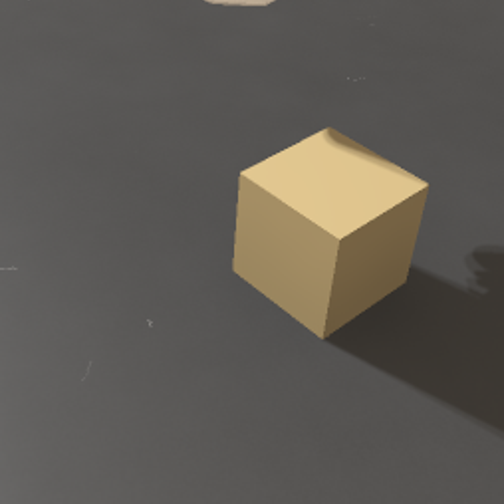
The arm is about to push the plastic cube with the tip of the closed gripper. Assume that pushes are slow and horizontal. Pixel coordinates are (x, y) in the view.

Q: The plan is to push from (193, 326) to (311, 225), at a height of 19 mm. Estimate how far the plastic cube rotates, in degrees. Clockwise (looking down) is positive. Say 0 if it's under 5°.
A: 0
